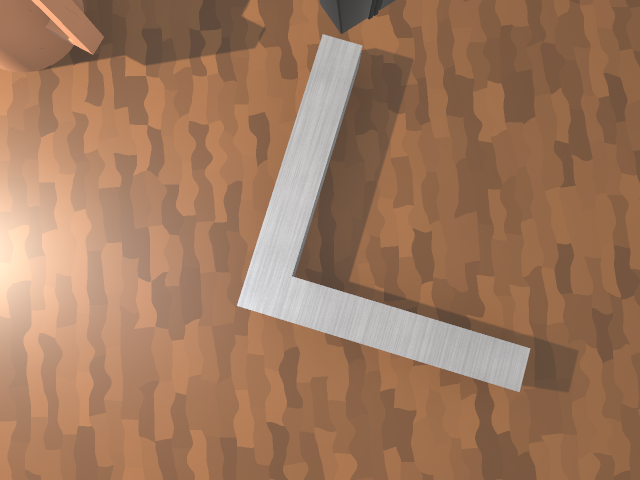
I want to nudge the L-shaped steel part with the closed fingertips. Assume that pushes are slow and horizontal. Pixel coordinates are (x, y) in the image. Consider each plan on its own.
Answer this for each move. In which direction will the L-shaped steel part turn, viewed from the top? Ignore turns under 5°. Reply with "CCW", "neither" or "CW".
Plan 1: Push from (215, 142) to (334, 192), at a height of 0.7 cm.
CW
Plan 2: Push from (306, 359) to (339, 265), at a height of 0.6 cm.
neither
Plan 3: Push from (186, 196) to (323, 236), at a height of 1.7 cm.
neither
